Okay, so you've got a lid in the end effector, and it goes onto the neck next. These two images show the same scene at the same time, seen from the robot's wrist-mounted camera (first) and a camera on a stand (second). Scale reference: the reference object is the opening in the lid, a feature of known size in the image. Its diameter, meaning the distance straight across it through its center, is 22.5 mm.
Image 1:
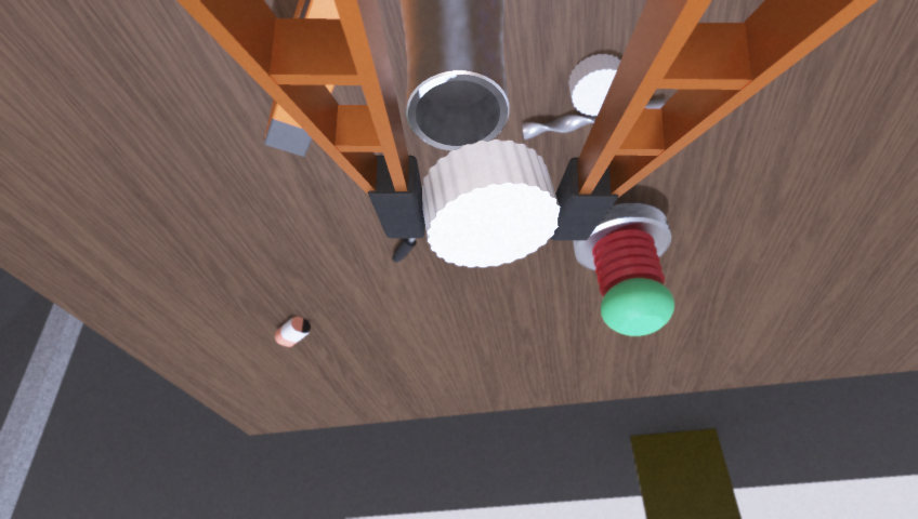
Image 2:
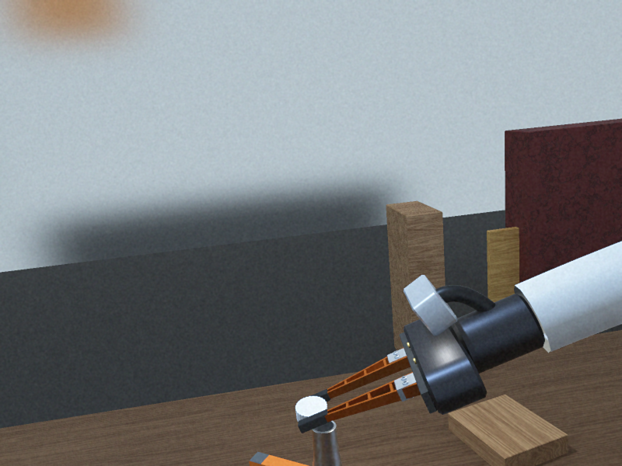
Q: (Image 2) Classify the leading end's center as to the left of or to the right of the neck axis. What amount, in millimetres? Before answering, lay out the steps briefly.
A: Leading end at [312, 416], neck at [323, 425]
Gap along the axis ≈ 12.7 mm
Pushed straight on, it lands at [313, 429]
Its miss has a component of 10.3 px to the left
Scale that way ≈ 1.14 px/mm
Offset = 10.3 / 1.14 = 9.0 mm
Answer: 9.0 mm left
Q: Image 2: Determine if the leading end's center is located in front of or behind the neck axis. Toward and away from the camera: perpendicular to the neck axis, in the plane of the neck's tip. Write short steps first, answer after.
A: Image 2: leading end at [312, 416], neck at [323, 425]
Image 1: leading end at [484, 186], neck at [458, 115]
Let g be the gap along the axis, d the offset away from image 2's camera, and s the offset to the right in image 2
s ≈ -9.0 mm
In image 2 it looks 8.2 mm out along the axis: 0.84 g + 0.54 d + 0.01 s = 8.2
In image 1 it looks 4.8 mm across the axis (right is positive): -1.0 d - 0.03 s = 4.8
Solving: g = 12.8 mm, d = -4.5 mm
Answer: in front
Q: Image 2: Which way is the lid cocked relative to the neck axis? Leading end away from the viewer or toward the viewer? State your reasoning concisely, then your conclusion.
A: Leading end at [312, 416]
10 mm back along its center line: [311, 407]
If it were straight, that would be at [311, 406]
The difference has a component of 0.8 px toward the viewer
At about 0.62 px/mm, that's 0.8 / 0.62 = 1.3 mm
Its back end leans asin(1.3 / 10) = 7° that way, so its leading end points away from the viewer
Answer: away
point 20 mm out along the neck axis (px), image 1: [461, 185]
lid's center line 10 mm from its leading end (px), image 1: [493, 223]
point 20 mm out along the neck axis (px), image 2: [321, 405]
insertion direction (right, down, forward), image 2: [0.09, 0.97, 0.23]
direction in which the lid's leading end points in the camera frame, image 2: [0.10, 0.93, 0.35]
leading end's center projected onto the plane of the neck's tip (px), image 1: [480, 144]
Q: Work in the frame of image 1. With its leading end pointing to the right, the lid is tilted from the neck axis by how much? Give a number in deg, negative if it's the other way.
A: -7
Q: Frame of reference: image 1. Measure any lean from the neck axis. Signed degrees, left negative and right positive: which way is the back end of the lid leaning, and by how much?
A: +7°
